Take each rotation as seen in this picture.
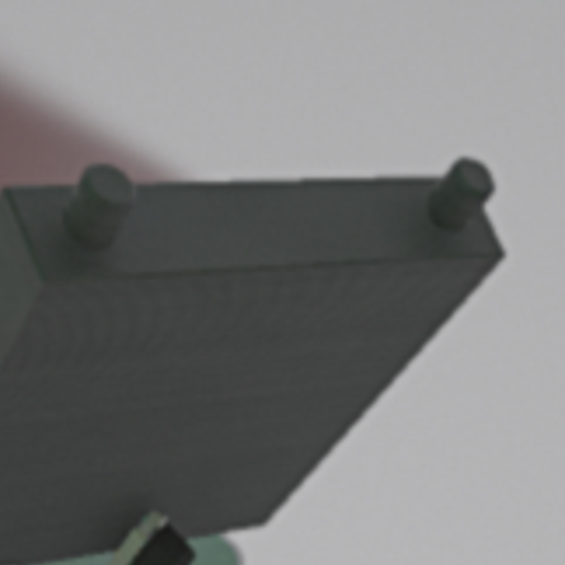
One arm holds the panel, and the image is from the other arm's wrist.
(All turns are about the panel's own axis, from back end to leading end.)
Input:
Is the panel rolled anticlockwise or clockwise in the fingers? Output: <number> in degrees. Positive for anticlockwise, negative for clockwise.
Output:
-29

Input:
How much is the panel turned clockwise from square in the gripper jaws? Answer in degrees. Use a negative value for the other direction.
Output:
29
